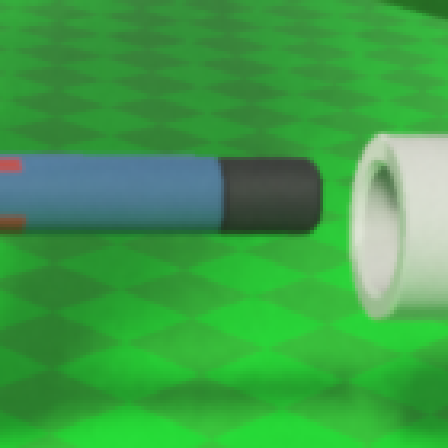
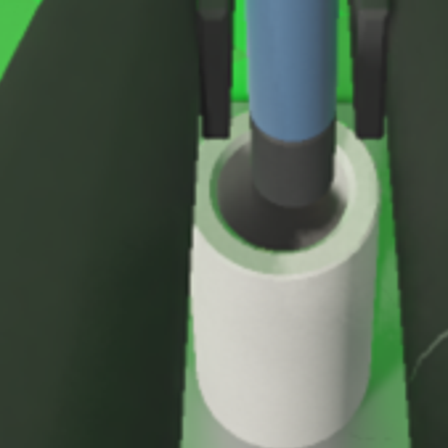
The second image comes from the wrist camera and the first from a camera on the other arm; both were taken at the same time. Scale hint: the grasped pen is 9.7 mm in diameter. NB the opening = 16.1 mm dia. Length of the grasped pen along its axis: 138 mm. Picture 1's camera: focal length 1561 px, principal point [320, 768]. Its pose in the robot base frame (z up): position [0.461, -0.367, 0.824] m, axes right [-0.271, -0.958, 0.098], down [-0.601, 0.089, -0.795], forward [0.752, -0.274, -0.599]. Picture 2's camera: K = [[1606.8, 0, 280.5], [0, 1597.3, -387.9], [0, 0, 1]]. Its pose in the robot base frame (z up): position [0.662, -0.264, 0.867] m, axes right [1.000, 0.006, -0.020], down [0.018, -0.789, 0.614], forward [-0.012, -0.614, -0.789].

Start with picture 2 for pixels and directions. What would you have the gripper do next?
Move the grasped pen 3.9 mm away from the camera. Then guide it straight in.
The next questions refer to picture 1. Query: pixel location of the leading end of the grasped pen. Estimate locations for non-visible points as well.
[314, 196]
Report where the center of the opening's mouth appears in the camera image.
[376, 229]
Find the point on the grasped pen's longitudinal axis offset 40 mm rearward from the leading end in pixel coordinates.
[10, 194]
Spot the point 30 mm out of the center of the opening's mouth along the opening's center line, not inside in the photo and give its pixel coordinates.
[157, 229]
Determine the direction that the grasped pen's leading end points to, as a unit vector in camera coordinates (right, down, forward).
[0.95, -0.10, 0.29]
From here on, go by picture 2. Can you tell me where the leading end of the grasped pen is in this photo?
[293, 174]
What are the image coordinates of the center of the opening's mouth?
[282, 186]
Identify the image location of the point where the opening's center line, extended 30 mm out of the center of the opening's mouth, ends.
[282, 31]
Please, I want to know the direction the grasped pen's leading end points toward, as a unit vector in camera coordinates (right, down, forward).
[0.01, 0.79, 0.61]
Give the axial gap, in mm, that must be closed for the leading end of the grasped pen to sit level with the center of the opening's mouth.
8.7 mm
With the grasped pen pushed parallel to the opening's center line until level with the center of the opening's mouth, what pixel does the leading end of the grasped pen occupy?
[293, 215]
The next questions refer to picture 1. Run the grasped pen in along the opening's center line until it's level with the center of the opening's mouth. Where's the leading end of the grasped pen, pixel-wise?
[376, 197]
